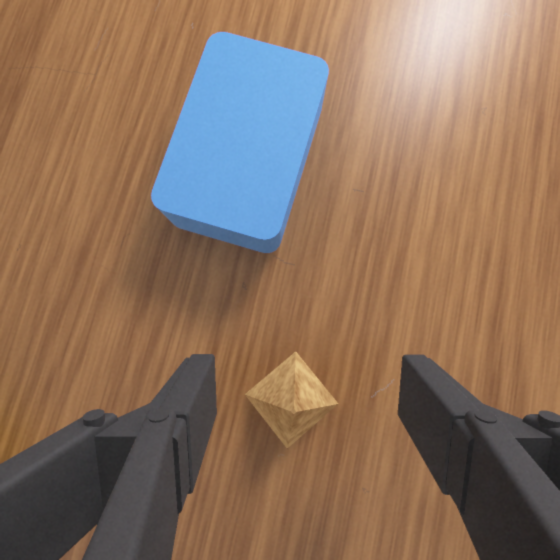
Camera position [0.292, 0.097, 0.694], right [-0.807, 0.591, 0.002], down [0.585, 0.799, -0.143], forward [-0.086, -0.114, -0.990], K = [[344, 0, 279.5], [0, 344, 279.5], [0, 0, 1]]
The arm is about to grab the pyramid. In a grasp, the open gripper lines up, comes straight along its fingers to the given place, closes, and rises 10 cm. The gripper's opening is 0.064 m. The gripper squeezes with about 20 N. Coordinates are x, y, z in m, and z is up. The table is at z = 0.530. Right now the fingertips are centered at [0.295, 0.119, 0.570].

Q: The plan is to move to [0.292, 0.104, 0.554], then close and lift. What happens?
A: The fingers miss it, and close on air.

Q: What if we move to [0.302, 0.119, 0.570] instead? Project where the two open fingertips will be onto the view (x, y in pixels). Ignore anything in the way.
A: [200, 396] and [384, 397]

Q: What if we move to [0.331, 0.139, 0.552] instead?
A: [178, 477] and [344, 477]

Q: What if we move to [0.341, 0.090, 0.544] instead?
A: [99, 384] and [251, 385]

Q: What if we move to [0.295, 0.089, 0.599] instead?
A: [136, 313] and [368, 313]

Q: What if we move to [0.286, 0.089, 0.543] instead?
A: [206, 305] and [351, 305]

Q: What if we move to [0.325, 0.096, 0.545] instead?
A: [138, 372] and [290, 373]
